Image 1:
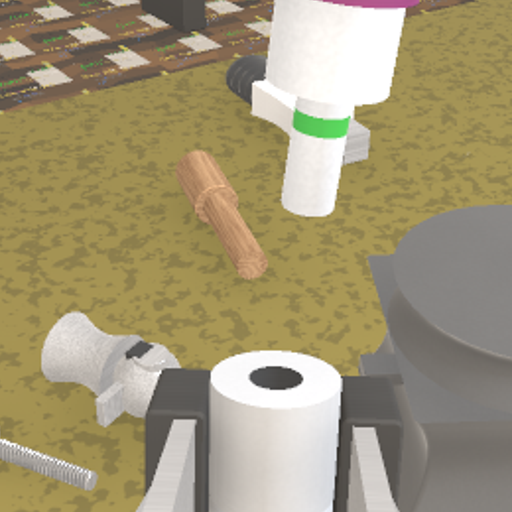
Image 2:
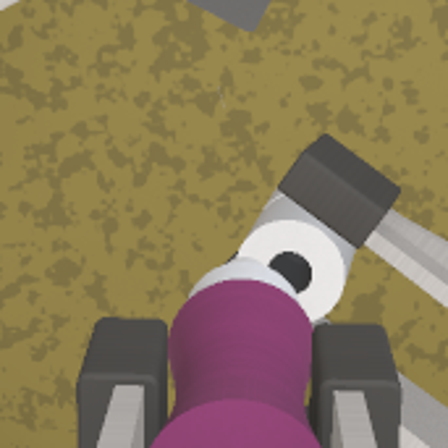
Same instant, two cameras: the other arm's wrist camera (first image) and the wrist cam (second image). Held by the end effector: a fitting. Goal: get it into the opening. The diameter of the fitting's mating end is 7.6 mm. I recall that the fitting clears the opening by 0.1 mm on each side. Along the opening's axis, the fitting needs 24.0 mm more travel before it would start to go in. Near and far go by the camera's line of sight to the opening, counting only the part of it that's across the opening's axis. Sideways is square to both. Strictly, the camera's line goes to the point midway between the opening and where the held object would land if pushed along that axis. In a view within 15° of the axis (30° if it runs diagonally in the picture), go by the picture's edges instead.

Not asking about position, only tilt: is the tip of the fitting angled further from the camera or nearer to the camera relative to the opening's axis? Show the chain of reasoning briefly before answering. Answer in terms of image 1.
If it were straight, the fitting would be seen about 74° from end-on
It's seen about 67° from end-on
Its back end leans 74 - 67 = 7° nearer to the camera, so its tip points further from the camera
Answer: further

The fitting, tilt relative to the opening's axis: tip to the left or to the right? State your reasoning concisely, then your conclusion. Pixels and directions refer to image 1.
Tip at x=307, y=206
20 mm back along its center line: x=329, y=68
If it were straight, that would be at x=314, y=62
The difference has a component of 15.2 px to the right
At about 7.5 px/mm, that's 15.2 / 7.5 = 2.0 mm
Its back end leans asin(2.0 / 20) = 6° that way, so its tip points to the left
Answer: left

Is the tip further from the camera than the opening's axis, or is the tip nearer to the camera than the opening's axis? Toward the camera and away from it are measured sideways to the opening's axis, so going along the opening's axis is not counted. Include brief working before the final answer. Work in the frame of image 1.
Image 1: tip at x=307, y=206, opening at x=276, y=377
Image 2: tip at x=244, y=279, opening at x=289, y=273
Let g be the gap along the axis, d the offset away from image 1's camera, and s the offset to the right in image 1
s ≈ 3.3 mm
In image 1 it looks 24.5 mm out along the axis: 0.9 g + 0.44 d - 0.01 s = 24.5
In image 2 it looks -5.9 mm across the axis (right is positive): -0.98 d + 0.22 s = -5.9
Solving: g = 24.0 mm, d = 6.8 mm
Answer: further
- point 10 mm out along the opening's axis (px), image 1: x=278, y=314
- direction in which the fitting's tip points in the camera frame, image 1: [-0.13, 0.86, 0.49]
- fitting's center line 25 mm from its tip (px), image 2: x=242, y=335
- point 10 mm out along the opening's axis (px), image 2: x=281, y=292
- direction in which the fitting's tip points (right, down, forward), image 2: [0.03, -0.27, 0.96]
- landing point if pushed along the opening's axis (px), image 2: x=268, y=235
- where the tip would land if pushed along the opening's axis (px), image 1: x=299, y=359
